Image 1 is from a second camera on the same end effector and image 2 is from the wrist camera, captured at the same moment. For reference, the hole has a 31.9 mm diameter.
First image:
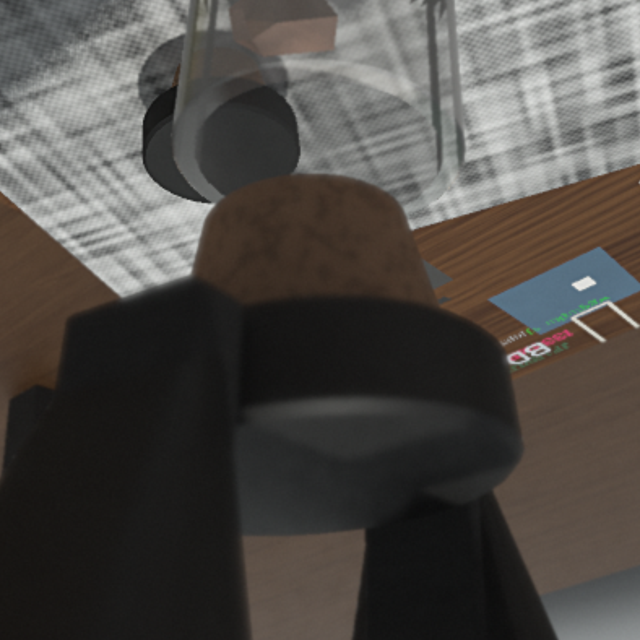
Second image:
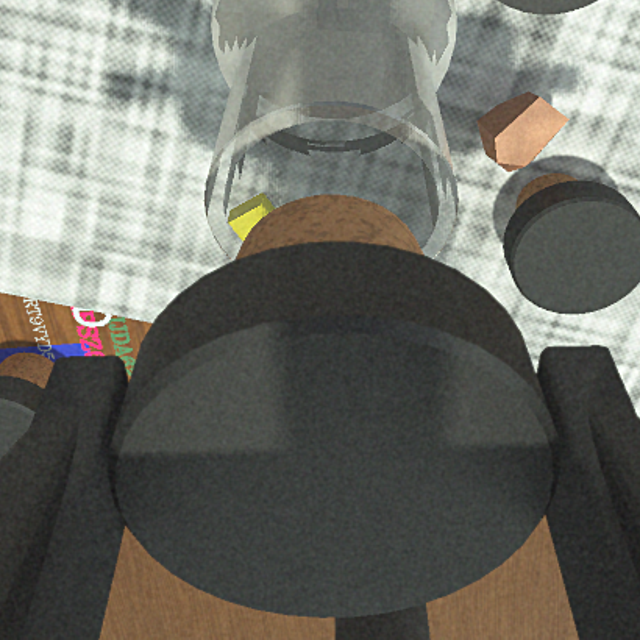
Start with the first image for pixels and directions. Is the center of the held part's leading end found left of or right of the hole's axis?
Left
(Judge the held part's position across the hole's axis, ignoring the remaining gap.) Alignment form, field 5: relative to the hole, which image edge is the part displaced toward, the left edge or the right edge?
Left edge
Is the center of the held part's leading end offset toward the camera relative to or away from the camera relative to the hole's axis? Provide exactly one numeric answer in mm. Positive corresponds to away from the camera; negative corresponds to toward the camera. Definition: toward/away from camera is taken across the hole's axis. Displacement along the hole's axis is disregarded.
1
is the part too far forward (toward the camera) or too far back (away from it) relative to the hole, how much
too far back, 1 mm
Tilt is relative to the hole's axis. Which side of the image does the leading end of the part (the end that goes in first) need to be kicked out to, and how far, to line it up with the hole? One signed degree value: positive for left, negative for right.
-4°
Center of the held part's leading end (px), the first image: (305, 232)
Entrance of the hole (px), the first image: (319, 160)
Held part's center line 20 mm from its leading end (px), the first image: (314, 384)
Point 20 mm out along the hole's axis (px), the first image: (315, 298)
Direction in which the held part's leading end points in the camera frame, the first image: [-0.09, -0.84, 0.53]
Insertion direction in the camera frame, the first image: [-0.01, -0.85, 0.52]
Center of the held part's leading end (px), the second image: (329, 270)
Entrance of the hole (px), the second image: (331, 210)
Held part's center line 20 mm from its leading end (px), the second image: (333, 394)
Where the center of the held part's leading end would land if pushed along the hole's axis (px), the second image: (330, 219)
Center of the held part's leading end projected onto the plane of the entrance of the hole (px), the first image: (308, 163)
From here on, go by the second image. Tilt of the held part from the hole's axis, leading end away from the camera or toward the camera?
Away
